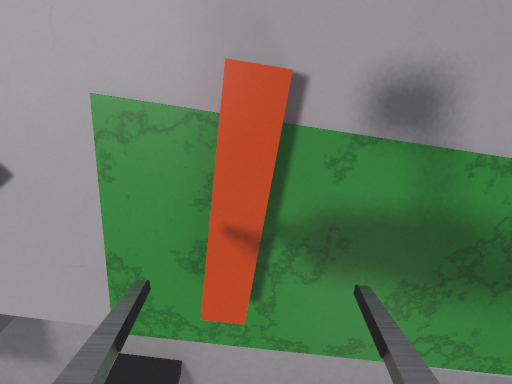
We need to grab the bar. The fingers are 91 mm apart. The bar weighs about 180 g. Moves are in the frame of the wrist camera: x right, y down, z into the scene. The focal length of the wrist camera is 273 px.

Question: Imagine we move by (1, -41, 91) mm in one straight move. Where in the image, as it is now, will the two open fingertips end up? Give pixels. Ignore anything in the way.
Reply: (196, 191) and (313, 194)

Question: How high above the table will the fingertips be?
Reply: -6 mm

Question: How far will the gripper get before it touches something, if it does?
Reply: About 95 mm
